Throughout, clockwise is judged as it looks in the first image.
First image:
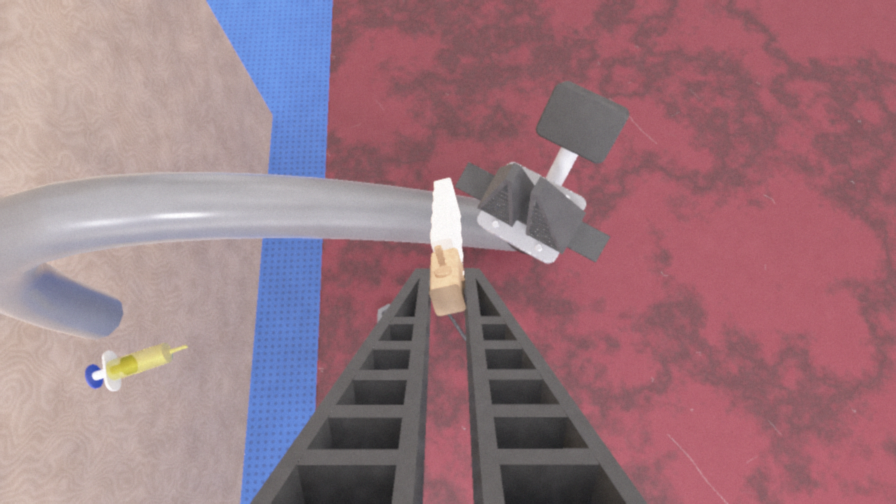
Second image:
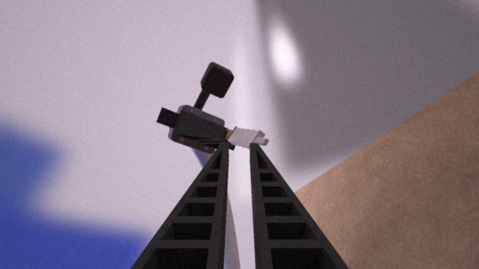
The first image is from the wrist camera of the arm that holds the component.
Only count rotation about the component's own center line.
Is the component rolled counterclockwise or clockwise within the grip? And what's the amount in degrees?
counterclockwise, 14 deg
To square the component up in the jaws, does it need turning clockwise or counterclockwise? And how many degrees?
clockwise, 14 deg
